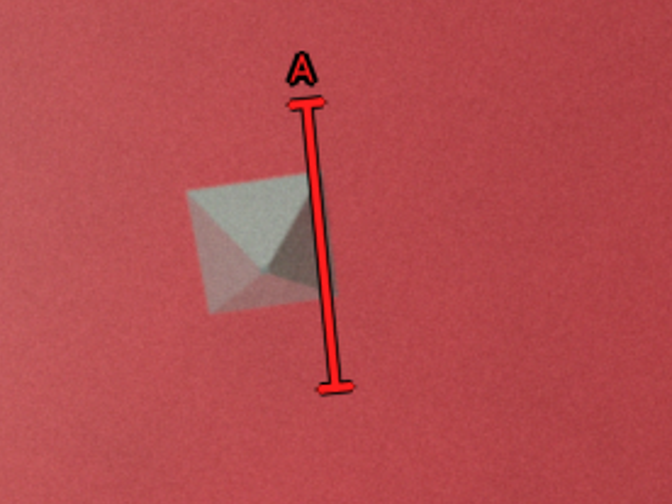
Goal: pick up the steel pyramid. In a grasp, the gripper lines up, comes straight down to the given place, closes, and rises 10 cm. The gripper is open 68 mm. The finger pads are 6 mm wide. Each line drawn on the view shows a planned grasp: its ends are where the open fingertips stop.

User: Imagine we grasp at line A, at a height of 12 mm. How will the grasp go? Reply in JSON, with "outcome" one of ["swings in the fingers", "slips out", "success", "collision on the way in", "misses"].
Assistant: {"outcome": "misses"}
